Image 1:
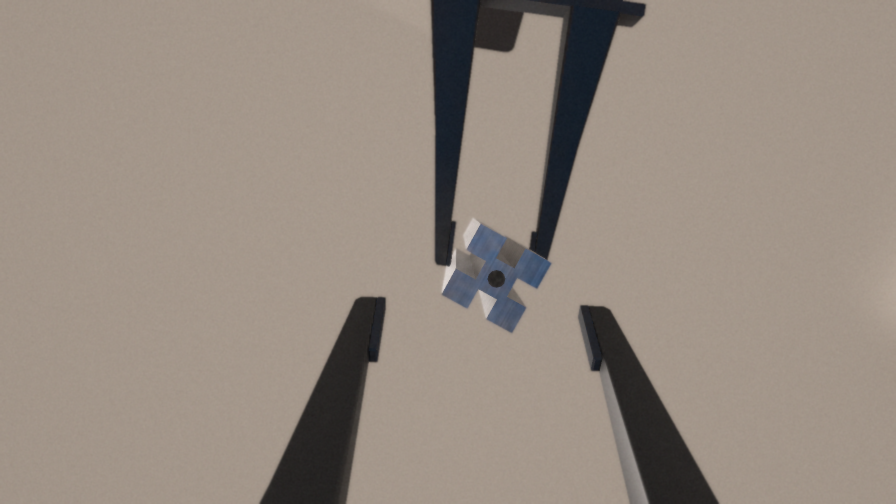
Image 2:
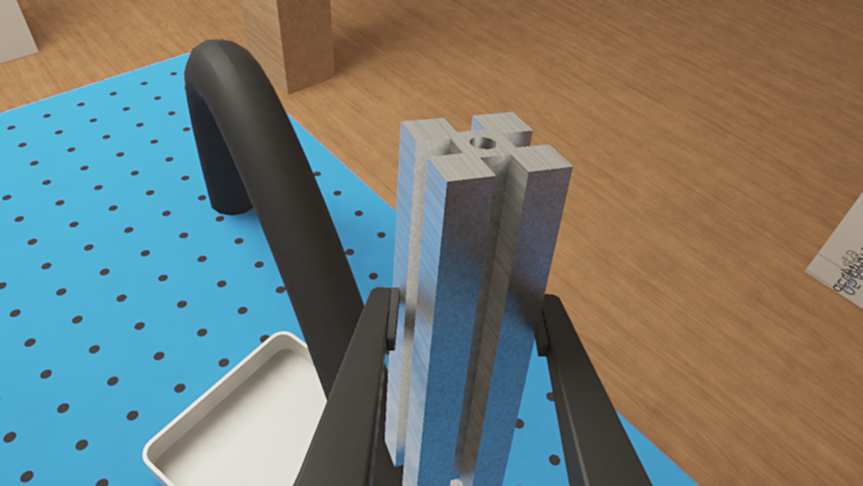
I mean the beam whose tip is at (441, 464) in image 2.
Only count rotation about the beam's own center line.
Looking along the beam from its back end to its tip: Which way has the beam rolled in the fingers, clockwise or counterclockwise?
counterclockwise
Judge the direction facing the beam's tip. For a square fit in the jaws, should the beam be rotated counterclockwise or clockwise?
counterclockwise
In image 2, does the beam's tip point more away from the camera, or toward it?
away
